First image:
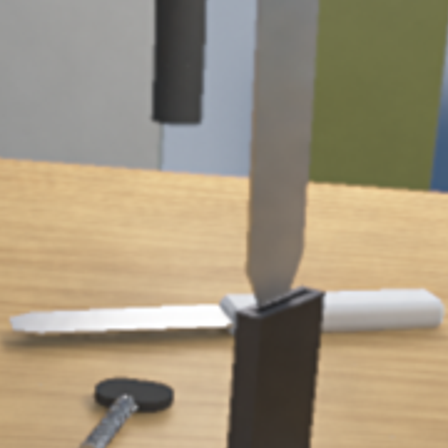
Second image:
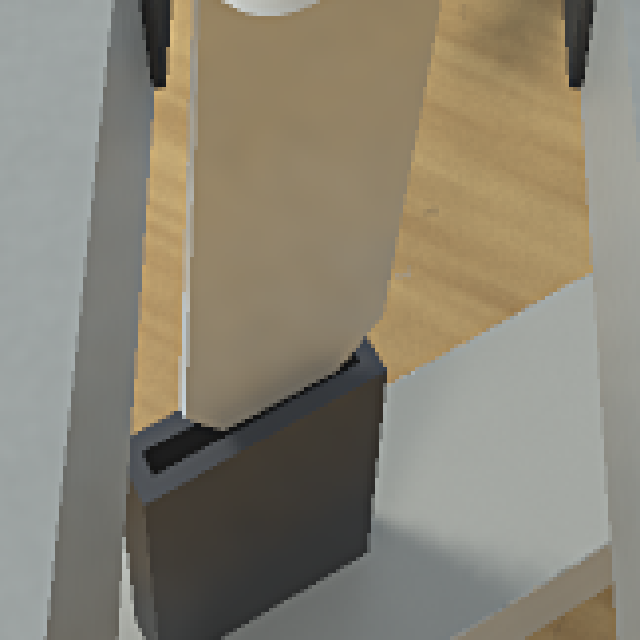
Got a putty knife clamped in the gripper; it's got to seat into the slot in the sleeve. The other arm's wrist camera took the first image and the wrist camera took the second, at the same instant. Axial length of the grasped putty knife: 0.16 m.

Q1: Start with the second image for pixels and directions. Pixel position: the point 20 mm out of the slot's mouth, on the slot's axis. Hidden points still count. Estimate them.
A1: (252, 309)
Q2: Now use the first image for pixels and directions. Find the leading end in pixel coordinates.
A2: (273, 298)
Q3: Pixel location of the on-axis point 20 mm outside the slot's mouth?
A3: (290, 206)
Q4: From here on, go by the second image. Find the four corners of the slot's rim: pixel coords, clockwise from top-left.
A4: (141, 452), (347, 340), (360, 362), (153, 476)
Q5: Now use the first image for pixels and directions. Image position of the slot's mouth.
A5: (282, 300)
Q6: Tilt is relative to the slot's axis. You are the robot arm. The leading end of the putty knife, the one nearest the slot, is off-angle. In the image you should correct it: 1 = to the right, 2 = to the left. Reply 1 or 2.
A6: 2
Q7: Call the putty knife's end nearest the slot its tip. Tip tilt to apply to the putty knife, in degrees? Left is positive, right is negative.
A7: +2°
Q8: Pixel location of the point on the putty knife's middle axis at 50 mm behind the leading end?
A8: (286, 51)
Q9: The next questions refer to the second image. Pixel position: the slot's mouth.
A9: (252, 406)
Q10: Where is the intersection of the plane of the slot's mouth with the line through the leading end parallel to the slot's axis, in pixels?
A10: (278, 401)
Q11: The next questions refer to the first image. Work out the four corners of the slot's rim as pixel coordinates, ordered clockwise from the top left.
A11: (248, 310), (304, 288), (314, 291), (258, 313)
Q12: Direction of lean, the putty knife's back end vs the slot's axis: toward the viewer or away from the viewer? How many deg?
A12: toward, 1°
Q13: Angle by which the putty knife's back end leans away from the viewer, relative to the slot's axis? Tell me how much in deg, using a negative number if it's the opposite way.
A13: -1
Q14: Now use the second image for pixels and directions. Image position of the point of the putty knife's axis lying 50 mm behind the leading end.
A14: (310, 115)
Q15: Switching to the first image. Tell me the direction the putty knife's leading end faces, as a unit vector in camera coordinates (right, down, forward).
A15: [-0.06, 0.95, 0.30]
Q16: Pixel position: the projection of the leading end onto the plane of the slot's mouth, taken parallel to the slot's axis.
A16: (273, 302)
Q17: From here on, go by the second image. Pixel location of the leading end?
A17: (279, 398)
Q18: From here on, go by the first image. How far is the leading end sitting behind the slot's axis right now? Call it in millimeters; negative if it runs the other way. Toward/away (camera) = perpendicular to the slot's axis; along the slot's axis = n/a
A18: -2
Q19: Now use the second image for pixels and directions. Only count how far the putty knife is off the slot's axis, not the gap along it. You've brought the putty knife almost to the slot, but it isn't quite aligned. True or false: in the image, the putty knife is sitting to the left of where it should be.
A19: False
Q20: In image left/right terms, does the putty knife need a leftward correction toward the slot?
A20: Yes
